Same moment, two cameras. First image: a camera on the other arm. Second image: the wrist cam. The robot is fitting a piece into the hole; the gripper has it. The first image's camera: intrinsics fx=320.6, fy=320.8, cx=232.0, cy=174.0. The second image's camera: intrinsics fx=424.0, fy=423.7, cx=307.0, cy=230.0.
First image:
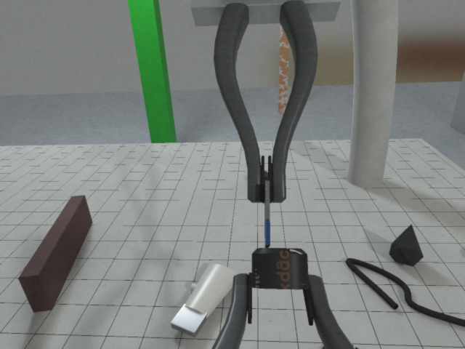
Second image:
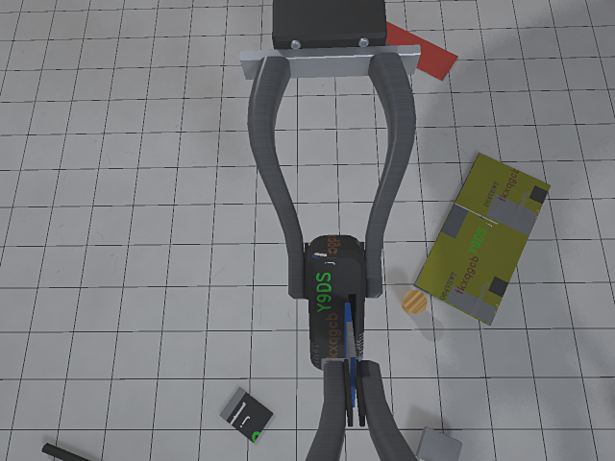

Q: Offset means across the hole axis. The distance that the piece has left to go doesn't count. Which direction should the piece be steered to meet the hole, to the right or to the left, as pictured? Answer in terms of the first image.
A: It should be steered to the left.

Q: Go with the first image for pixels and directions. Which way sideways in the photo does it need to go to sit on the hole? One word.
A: left

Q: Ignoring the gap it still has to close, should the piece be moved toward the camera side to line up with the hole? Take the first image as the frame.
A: Yes

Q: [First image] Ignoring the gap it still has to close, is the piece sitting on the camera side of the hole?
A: No

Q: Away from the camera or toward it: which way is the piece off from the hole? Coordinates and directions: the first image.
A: away
